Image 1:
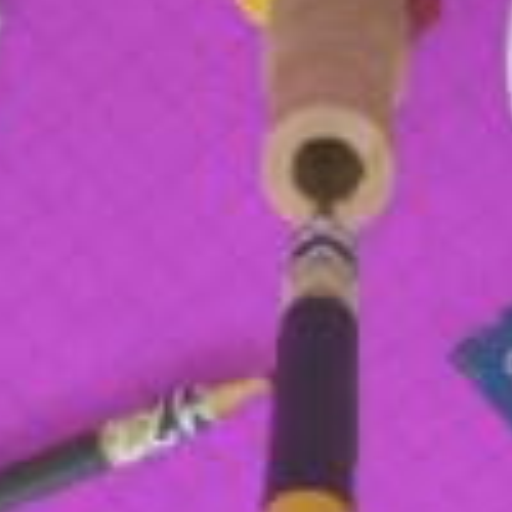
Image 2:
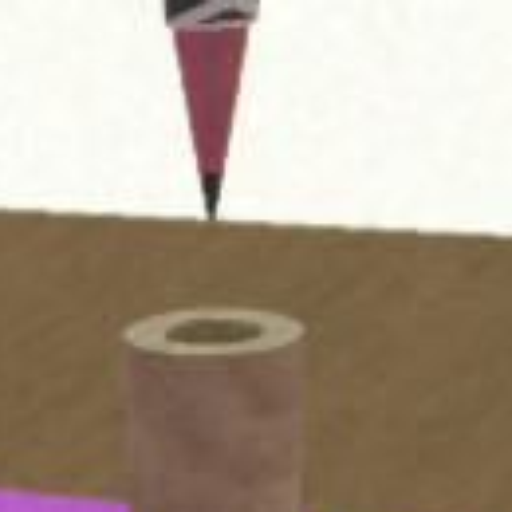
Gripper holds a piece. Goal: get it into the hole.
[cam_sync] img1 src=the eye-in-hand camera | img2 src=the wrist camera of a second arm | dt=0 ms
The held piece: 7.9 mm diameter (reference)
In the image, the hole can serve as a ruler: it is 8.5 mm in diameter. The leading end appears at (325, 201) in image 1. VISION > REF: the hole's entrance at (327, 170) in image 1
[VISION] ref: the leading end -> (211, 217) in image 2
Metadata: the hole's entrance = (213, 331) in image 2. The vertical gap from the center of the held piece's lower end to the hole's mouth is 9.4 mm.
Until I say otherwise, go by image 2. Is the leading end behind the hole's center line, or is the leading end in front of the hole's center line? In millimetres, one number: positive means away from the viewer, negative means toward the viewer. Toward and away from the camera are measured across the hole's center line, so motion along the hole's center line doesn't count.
+0.2
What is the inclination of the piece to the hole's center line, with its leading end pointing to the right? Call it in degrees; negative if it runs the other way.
0
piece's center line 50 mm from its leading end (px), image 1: (315, 392)
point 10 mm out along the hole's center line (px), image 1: (325, 200)
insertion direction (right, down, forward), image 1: [0.00, -0.47, 0.88]
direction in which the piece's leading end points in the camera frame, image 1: [0.00, -0.47, 0.88]
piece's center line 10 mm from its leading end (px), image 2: (211, 89)
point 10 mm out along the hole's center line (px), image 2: (213, 210)
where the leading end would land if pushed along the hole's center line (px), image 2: (211, 330)
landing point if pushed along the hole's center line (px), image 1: (327, 173)
